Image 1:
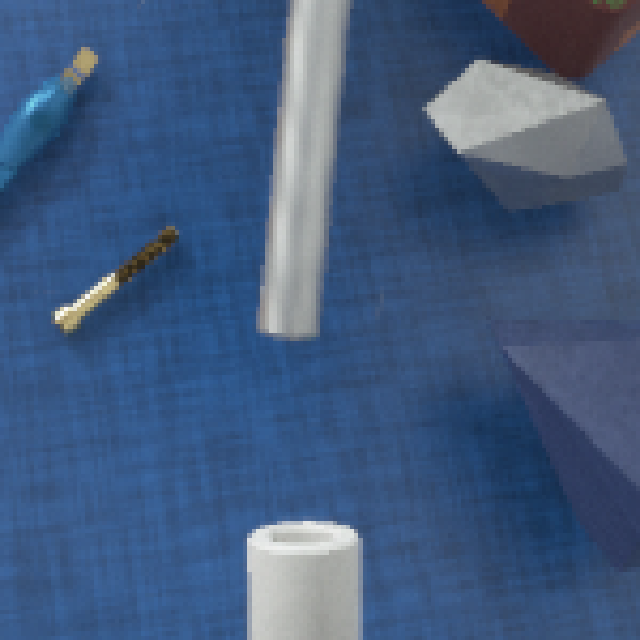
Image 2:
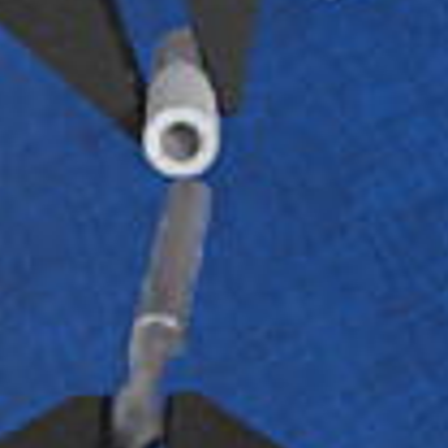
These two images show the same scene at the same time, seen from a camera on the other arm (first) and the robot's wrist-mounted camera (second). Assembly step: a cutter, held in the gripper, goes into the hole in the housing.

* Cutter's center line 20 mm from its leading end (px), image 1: (308,119)
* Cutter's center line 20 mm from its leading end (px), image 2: (171,276)
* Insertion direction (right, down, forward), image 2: [0.00, -0.31, 0.95]
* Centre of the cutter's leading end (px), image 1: (287,337)
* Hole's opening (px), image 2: (180,143)
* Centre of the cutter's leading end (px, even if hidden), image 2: (189,196)
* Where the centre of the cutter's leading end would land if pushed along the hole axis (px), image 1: (289,533)
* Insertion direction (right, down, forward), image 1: [0.00, 1.00, 0.08]
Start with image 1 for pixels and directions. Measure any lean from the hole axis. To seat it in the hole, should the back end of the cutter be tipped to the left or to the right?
left
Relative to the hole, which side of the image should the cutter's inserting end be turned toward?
Right
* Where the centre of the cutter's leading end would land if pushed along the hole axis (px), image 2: (190,141)
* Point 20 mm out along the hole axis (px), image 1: (302,319)
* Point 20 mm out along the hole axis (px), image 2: (179,203)
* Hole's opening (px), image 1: (303,534)
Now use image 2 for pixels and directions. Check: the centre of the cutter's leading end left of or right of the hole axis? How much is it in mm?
1.3 mm right
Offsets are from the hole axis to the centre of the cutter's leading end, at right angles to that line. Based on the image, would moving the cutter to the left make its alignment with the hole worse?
No
